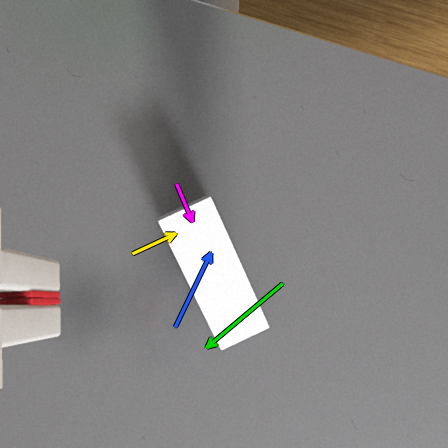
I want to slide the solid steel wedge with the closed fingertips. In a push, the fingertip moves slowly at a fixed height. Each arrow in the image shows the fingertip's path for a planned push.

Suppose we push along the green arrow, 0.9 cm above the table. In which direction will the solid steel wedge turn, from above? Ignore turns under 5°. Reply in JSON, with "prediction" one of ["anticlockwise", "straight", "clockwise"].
{"prediction": "clockwise"}
